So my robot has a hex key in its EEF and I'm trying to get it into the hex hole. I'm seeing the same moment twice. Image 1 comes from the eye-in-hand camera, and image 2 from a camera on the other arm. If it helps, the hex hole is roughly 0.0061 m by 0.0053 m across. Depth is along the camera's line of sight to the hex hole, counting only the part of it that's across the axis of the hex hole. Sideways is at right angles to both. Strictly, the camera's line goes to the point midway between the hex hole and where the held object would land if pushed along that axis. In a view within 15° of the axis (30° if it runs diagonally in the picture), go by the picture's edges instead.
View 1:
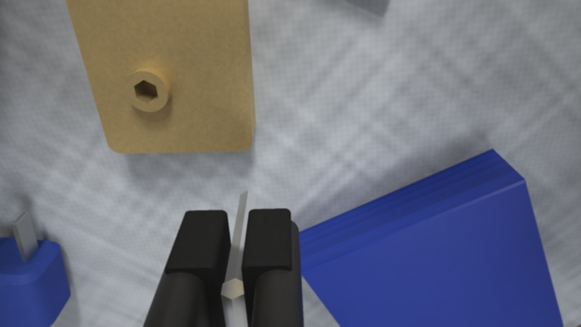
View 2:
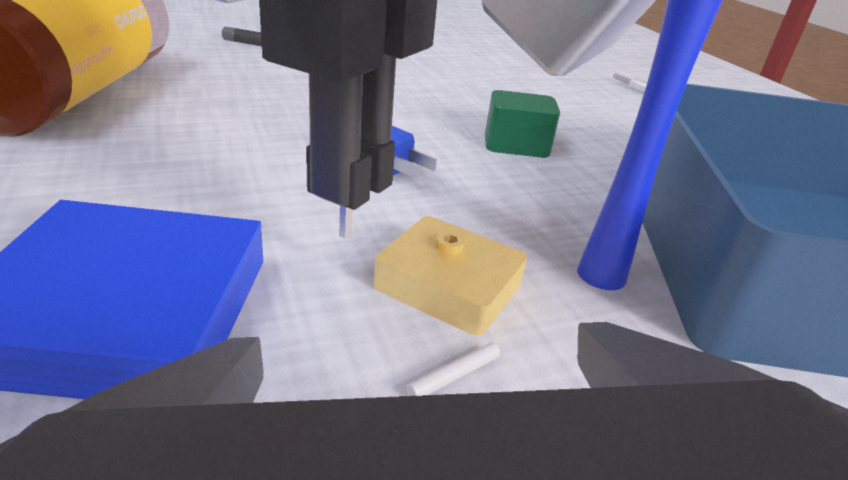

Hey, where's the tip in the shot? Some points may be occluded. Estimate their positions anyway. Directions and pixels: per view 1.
[249, 197]

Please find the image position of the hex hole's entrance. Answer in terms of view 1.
[146, 92]

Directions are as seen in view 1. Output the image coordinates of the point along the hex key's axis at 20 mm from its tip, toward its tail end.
[241, 246]

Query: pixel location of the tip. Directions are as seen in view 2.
[345, 235]

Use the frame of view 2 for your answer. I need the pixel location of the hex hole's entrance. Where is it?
[450, 238]

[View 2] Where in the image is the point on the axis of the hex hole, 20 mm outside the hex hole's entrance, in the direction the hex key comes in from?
[457, 192]

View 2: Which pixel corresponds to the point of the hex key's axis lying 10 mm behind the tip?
[346, 211]

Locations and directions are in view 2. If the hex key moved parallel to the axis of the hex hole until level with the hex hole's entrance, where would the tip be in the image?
[345, 235]

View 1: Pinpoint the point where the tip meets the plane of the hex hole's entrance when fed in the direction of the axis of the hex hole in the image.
[249, 197]

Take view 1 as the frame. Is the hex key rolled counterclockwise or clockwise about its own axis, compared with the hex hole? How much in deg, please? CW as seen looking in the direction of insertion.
0.0 degrees

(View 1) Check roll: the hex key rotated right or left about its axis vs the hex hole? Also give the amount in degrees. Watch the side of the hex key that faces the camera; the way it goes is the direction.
0.0 degrees

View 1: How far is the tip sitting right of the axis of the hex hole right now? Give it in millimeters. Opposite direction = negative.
34.4

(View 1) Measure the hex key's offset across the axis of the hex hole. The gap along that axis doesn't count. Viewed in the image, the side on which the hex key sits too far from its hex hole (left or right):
Right

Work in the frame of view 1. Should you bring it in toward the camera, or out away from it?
In toward the camera

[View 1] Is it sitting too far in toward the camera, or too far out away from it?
Too far out away from it
